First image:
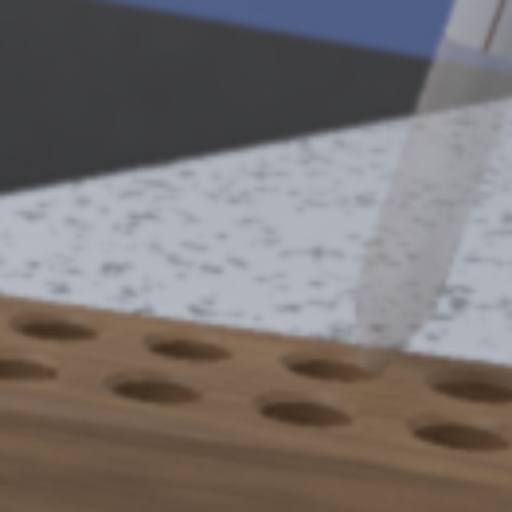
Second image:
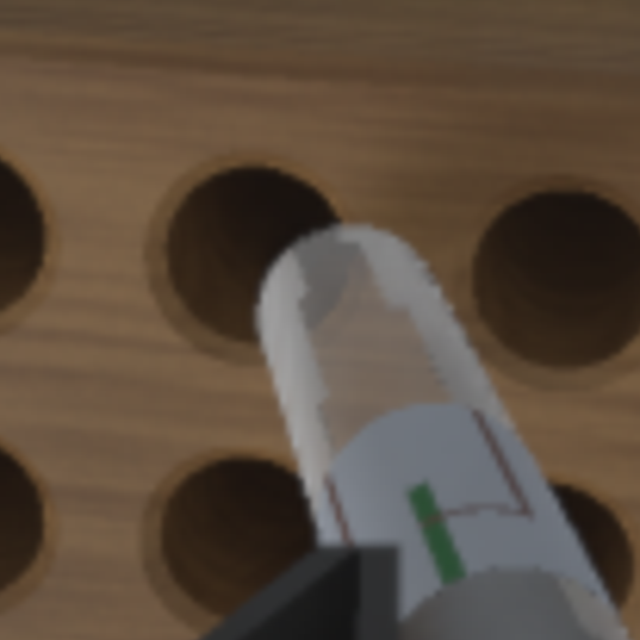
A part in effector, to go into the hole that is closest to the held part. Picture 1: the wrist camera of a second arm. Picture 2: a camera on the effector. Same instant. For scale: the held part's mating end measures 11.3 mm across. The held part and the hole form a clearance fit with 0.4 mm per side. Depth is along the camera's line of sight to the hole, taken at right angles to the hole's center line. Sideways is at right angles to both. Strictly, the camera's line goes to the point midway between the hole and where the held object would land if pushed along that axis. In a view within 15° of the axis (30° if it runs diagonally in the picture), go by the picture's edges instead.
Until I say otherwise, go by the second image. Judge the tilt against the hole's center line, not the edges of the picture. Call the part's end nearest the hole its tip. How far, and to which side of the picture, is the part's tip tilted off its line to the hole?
11.2° to the left

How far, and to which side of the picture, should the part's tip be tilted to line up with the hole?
11.2° to the right

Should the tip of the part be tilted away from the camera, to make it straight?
No

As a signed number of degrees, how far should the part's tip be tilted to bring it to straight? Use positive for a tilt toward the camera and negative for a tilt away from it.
+7.7°

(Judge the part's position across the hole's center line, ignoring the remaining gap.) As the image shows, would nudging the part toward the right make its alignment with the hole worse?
Yes
